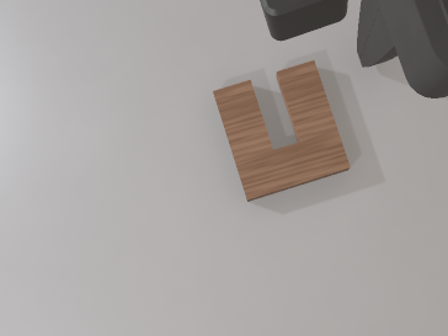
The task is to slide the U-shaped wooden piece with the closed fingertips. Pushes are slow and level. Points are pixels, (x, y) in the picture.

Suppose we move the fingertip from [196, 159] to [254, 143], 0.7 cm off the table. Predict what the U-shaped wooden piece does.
It slides along with almost no turn.

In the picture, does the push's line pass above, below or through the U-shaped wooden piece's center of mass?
Through it

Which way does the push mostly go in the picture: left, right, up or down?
right
